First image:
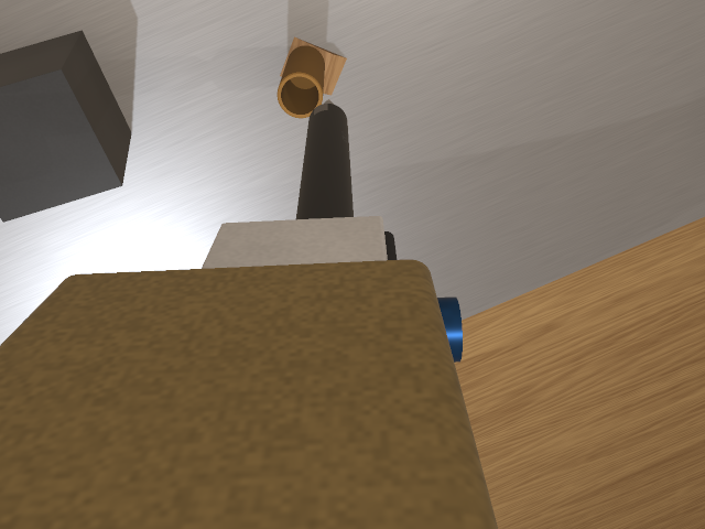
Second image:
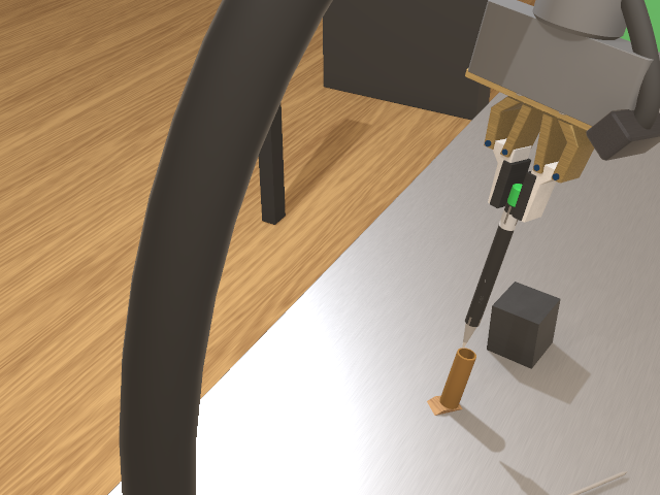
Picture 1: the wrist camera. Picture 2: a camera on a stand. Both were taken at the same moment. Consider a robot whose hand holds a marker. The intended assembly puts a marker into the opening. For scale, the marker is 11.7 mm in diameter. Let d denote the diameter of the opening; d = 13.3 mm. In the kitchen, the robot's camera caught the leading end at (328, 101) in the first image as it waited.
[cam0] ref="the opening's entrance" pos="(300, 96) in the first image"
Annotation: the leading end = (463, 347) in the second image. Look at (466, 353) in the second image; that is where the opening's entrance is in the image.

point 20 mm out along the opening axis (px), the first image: (296, 111)
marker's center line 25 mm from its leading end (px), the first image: (328, 123)
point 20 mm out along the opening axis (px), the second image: (474, 333)
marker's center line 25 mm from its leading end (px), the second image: (472, 322)
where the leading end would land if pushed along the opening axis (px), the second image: (459, 357)
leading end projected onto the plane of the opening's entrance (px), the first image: (329, 93)
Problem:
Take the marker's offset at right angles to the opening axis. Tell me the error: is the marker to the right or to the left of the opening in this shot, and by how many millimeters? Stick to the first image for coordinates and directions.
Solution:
To the right, 10.2 millimeters
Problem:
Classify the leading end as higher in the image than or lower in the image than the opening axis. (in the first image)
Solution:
higher
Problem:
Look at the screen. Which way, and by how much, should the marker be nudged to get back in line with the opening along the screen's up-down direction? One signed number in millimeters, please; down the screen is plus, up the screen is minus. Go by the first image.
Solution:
+0.7 mm
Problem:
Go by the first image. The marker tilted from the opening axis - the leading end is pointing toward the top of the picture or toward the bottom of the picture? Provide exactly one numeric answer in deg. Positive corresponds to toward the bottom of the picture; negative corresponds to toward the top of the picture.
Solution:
0
